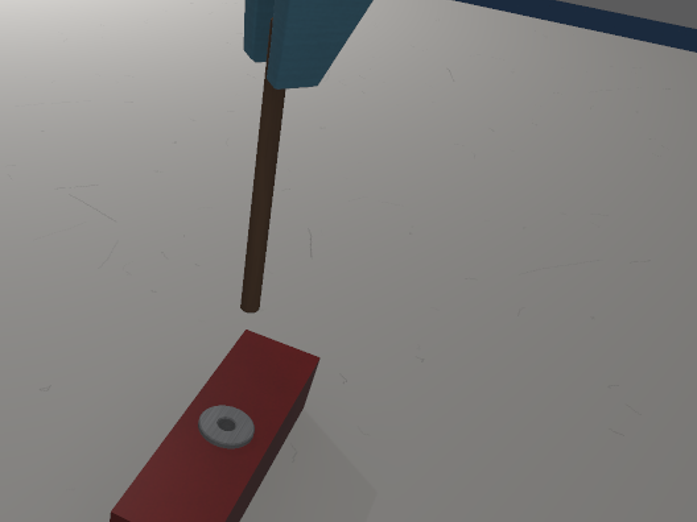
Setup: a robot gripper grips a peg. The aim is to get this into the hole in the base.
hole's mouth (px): (226, 423)
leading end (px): (249, 310)
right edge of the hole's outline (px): (235, 426)
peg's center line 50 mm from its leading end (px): (271, 112)
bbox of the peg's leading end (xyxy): [242, 307, 256, 313]
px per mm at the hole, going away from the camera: 2.3
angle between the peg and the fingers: 21.3°
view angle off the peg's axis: 65.2°
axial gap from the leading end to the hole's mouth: 44.6 mm
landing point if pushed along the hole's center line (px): (221, 428)
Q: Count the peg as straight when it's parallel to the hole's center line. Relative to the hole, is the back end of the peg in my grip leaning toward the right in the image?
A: No
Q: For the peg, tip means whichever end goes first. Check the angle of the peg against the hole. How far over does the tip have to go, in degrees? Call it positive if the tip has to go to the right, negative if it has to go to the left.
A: -6.4°
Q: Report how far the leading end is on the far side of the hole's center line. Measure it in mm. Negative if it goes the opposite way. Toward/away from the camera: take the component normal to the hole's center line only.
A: -2.6
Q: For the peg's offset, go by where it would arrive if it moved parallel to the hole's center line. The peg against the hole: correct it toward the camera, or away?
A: away
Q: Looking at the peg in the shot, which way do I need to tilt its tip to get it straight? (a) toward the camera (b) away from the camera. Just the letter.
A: b
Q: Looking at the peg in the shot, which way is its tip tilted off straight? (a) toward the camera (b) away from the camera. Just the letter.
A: a
